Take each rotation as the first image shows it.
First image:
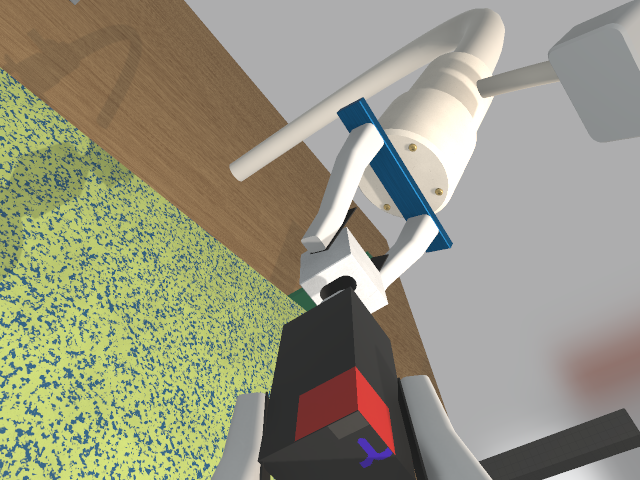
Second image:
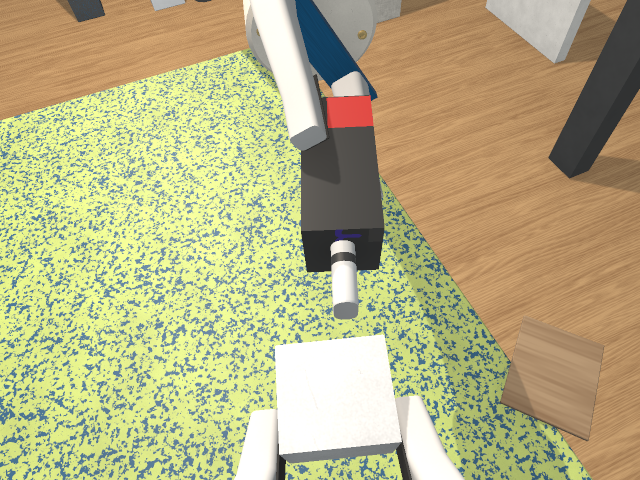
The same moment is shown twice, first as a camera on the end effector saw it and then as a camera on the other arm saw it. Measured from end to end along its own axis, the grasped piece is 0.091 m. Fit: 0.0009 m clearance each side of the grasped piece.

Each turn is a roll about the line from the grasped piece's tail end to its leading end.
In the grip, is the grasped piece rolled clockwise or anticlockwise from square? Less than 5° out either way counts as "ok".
Anticlockwise

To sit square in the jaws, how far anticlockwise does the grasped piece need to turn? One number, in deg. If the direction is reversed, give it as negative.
-29
